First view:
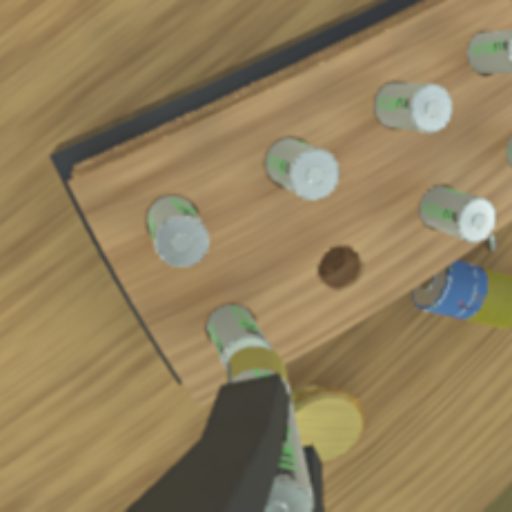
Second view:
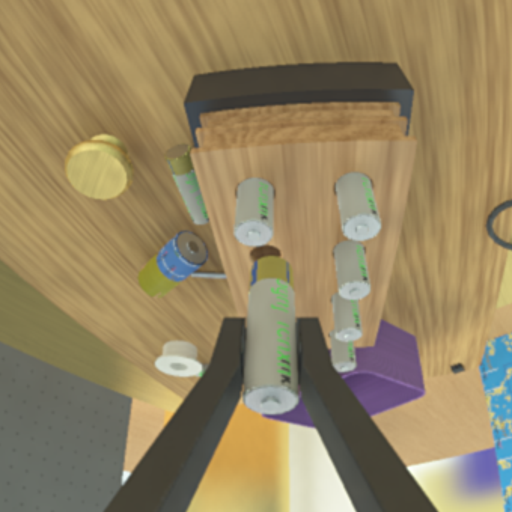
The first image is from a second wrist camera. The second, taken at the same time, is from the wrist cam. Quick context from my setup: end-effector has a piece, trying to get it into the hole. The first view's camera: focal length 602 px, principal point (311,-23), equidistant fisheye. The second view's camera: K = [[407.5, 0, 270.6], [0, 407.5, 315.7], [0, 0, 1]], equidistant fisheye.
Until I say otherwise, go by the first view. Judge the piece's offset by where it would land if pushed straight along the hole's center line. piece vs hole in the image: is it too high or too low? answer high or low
low

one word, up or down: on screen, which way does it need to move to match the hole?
up

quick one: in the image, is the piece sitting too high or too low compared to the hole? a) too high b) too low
b

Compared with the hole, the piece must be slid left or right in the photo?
Right

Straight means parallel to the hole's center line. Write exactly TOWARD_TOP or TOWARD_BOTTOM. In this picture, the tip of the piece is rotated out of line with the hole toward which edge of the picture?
TOWARD_TOP

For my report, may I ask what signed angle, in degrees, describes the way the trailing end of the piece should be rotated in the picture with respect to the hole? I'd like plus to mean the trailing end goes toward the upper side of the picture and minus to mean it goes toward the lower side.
+4.0°

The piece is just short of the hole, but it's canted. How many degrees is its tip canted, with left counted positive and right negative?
-10.8°
